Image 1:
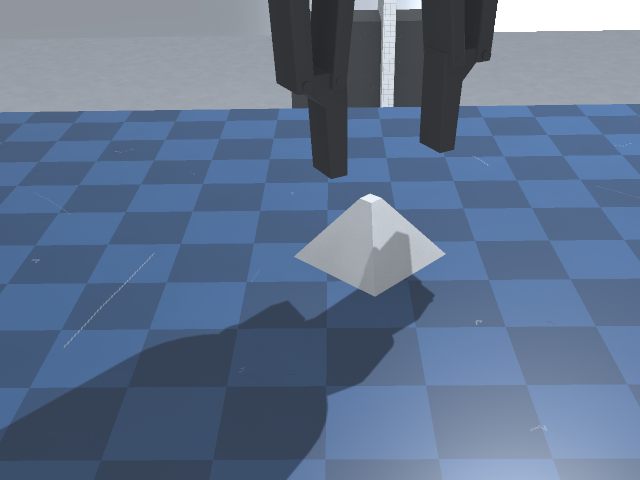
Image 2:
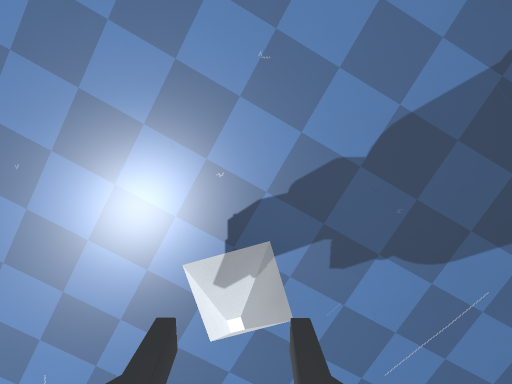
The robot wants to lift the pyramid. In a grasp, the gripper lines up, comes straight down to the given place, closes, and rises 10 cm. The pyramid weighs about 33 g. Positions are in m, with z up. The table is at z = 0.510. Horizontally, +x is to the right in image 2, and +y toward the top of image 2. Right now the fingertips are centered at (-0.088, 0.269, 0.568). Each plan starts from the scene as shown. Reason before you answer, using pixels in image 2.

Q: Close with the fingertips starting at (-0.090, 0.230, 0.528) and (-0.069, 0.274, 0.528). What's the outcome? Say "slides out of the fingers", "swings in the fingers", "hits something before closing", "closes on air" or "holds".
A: Open fingertips: (235, 350) and (272, 279)
Their height above the table: 0.018 m
Way in: clear.
The fingers overlap it by 0.014 m from their tips.
They meet a corner or a slope.
That's too steep for friction to hold.
Answer: slides out of the fingers

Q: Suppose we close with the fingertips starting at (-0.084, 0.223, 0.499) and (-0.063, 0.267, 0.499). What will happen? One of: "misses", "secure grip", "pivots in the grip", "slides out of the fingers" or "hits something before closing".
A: Open fingertips: (247, 329) and (280, 267)
Their height above the table: -0.011 m
Way in: a finger hits the pyramid at (269, 275).
Answer: hits something before closing
